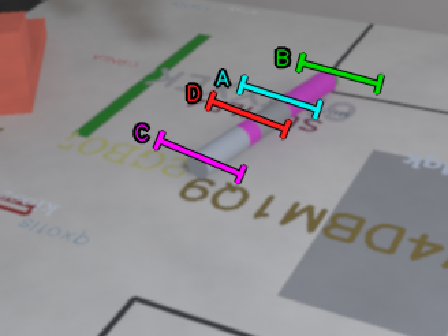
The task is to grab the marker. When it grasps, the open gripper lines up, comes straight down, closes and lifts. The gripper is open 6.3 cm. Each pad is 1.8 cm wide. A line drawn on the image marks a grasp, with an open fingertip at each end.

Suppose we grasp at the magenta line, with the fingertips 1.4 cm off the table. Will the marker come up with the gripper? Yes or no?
No
